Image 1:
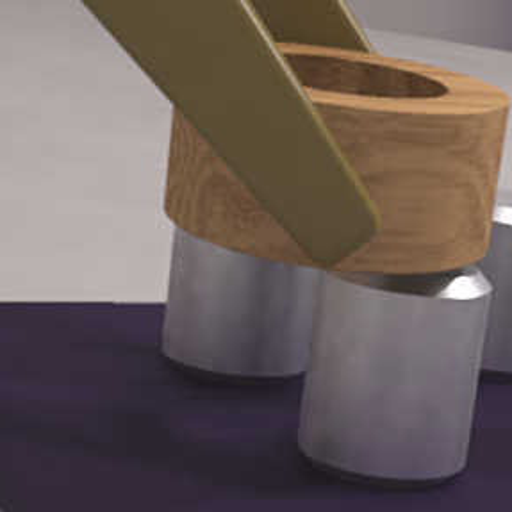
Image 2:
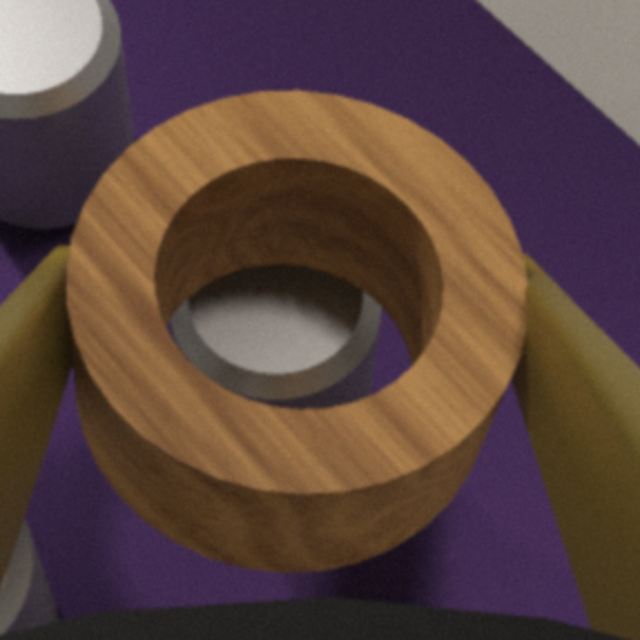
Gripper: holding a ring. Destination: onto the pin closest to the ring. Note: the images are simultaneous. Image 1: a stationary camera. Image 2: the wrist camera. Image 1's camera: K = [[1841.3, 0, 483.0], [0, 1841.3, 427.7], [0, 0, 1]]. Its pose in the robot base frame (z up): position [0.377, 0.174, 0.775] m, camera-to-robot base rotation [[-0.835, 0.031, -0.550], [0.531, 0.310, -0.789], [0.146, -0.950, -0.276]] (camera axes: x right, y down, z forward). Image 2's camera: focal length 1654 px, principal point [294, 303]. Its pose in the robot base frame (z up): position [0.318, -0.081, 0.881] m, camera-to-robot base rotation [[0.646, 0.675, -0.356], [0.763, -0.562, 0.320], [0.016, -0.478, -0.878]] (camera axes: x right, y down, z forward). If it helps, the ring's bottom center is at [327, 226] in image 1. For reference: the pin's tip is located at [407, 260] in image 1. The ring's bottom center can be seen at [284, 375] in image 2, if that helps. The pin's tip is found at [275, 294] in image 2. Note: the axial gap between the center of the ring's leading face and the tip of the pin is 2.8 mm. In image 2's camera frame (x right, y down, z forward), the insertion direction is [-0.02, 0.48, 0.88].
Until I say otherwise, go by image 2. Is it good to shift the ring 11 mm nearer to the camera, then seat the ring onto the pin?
Not yet. That move goes the wrong way. Swing the ring's top 3.5° to the left, pivoting on its bottom. Shift the ring 11 mm further from the camera. Then push it straight on.

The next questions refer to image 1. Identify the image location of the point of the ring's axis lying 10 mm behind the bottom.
[336, 150]

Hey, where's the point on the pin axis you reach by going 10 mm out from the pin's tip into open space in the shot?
[418, 184]

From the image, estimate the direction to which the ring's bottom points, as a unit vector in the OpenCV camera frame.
[-0.15, 0.93, 0.33]

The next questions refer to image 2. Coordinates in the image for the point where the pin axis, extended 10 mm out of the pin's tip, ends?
[276, 246]

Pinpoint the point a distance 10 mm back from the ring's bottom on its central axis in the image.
[291, 328]

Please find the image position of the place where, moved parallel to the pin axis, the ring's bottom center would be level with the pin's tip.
[283, 387]

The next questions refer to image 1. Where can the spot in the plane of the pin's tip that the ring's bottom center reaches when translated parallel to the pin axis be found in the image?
[324, 247]
